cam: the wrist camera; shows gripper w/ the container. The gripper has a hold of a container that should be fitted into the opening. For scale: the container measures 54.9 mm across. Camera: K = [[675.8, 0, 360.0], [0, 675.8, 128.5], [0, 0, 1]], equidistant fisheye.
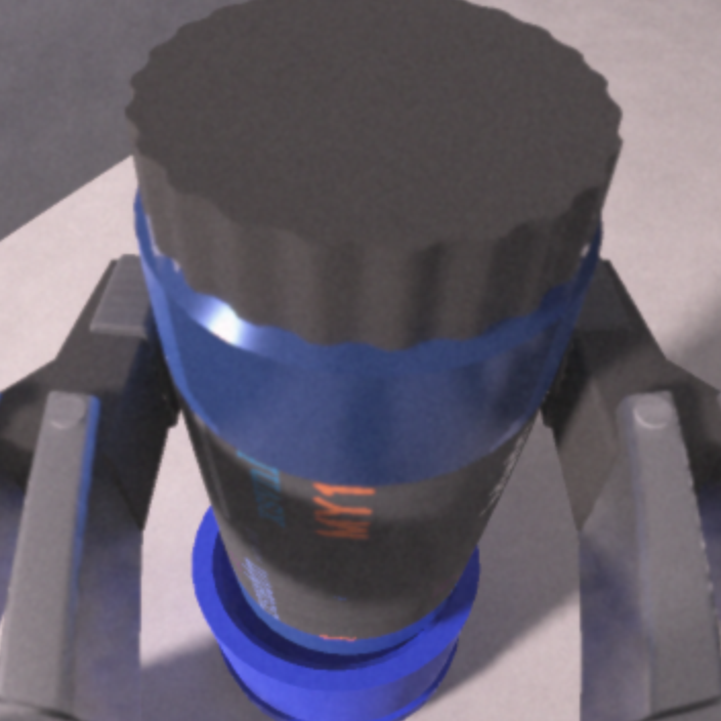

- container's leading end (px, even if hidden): (346, 553)
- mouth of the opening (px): (335, 557)
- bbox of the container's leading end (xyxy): [243, 467, 449, 647]
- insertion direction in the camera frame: [-0.01, 0.86, 0.51]
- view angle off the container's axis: 20.6°
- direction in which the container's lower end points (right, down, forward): [-0.04, 0.83, 0.55]
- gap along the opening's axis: 6 mm
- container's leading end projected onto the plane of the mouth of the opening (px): (346, 562)

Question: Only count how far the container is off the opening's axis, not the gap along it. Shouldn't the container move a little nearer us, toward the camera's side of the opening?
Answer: No

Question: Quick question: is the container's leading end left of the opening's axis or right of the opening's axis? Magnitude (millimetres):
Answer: 3 mm right

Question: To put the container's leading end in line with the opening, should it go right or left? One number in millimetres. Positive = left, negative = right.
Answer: 3

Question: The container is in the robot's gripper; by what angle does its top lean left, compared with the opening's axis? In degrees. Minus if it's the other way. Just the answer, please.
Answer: -1.3

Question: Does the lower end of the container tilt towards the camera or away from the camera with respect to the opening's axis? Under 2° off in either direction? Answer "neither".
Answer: away

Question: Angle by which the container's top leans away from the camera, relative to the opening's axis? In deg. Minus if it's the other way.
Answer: -3.1
